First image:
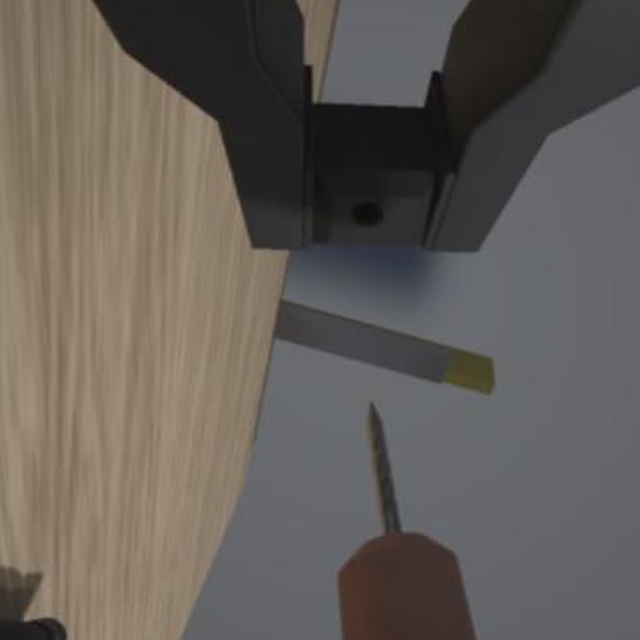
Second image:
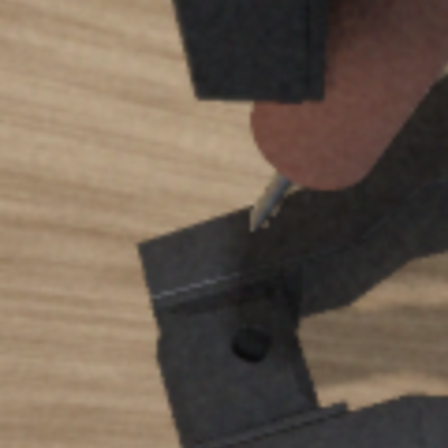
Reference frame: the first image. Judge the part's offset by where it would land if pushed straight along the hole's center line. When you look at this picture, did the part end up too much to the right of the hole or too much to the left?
left
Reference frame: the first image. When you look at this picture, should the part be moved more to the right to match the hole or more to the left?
right
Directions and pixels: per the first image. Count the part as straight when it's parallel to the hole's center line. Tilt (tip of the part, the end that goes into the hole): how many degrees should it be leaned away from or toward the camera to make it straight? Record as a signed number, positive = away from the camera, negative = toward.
-9.3°
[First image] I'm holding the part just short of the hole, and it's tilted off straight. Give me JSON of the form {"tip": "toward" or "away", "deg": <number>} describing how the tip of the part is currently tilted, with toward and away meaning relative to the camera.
{"tip": "away", "deg": 9.3}
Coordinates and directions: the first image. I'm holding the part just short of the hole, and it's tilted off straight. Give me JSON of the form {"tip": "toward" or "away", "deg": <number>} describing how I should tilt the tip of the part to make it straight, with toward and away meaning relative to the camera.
{"tip": "toward", "deg": 9.3}
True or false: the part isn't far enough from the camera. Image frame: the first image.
False
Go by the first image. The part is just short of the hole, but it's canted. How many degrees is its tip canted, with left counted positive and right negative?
+4.3°
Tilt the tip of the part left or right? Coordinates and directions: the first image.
Right
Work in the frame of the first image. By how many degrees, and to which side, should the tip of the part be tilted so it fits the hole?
4.3° to the right
